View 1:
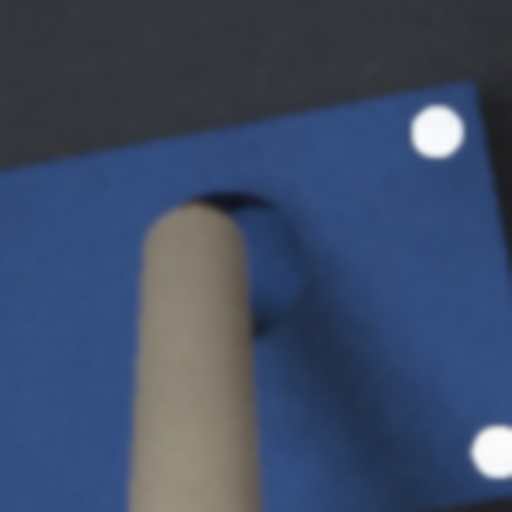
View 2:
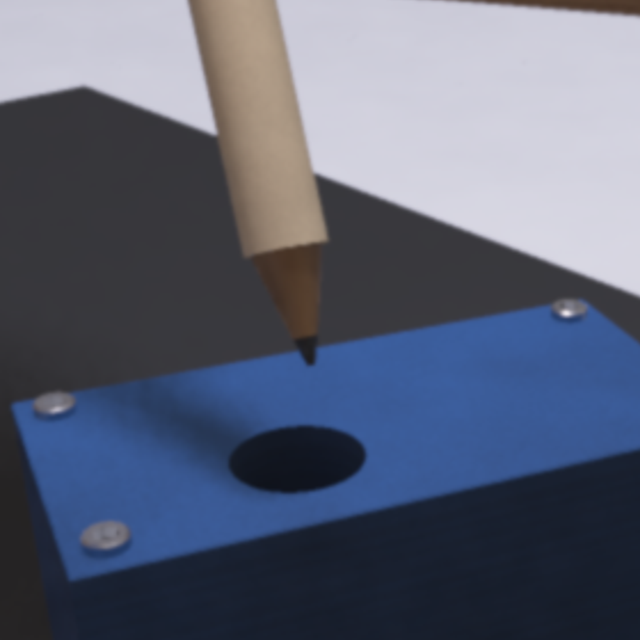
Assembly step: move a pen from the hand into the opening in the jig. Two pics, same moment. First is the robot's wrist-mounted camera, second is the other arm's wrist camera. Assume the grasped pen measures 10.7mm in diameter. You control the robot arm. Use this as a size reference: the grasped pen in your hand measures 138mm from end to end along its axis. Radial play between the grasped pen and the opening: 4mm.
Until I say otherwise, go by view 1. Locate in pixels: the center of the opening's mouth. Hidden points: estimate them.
(227, 267)
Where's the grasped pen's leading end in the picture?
(194, 199)
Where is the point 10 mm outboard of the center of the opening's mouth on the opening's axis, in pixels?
(218, 266)
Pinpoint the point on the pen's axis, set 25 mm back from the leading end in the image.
(195, 296)
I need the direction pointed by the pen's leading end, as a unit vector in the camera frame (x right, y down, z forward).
[-0.05, -0.39, 0.92]
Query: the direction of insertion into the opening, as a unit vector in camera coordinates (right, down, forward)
[0.06, 0.04, 1.00]
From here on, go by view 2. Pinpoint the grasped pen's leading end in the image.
(311, 365)
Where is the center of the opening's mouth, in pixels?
(297, 457)
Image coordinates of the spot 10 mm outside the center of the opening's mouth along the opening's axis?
(293, 392)
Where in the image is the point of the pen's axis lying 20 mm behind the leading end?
(277, 208)
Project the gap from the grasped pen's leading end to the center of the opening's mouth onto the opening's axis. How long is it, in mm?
17 mm
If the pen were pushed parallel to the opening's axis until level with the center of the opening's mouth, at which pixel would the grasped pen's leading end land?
(319, 482)
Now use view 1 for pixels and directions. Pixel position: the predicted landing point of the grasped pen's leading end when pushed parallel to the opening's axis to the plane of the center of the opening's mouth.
(211, 207)
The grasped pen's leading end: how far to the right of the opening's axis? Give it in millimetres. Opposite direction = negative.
-2
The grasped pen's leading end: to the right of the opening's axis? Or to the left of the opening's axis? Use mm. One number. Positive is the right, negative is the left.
-2
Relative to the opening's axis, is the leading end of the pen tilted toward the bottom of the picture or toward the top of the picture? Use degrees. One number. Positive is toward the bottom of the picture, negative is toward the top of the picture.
-25
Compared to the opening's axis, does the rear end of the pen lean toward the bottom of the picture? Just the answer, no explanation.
yes
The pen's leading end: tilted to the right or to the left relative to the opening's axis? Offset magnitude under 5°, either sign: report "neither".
left
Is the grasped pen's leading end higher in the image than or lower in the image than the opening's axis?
higher
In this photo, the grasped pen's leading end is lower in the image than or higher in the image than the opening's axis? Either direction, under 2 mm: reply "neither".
higher
